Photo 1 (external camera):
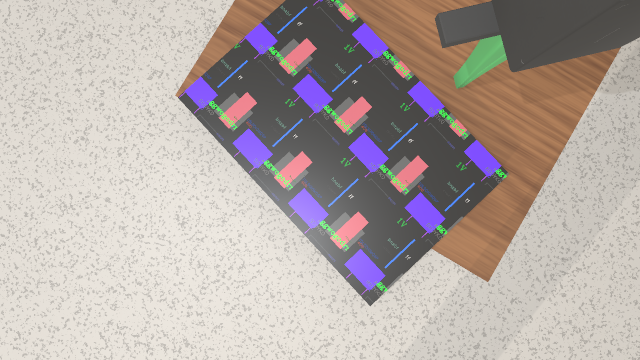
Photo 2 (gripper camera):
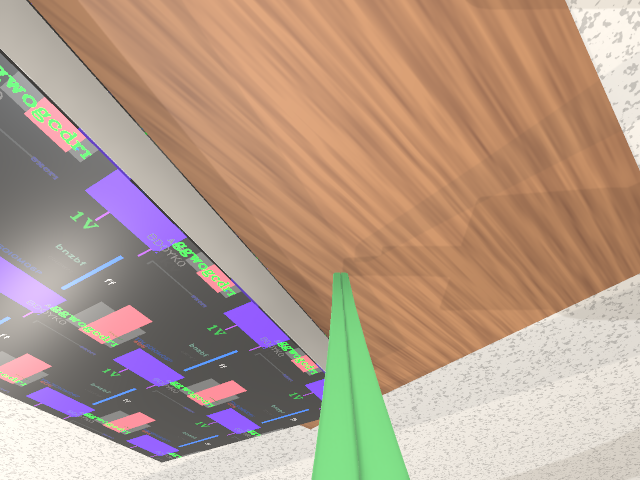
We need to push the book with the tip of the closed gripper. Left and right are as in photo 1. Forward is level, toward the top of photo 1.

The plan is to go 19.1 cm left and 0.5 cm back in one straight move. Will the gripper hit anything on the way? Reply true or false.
true
